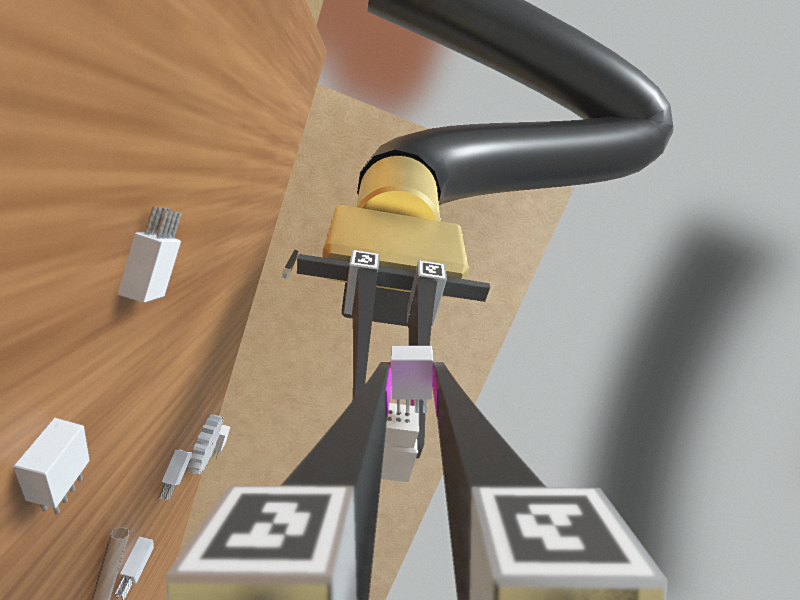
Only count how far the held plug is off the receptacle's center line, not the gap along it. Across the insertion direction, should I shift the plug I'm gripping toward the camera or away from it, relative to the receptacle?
I should shift it toward the camera.
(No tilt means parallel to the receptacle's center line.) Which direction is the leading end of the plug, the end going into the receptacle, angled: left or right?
right
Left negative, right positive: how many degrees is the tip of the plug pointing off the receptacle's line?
11°
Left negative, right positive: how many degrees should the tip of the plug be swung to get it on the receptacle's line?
-11°
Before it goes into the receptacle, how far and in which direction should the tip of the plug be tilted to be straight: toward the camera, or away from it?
2° toward the camera
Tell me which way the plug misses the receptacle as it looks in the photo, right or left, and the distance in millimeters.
Right, 6 millimeters
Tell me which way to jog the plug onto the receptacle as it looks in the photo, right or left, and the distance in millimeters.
Left, 6 millimeters
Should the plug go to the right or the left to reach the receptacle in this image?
The left
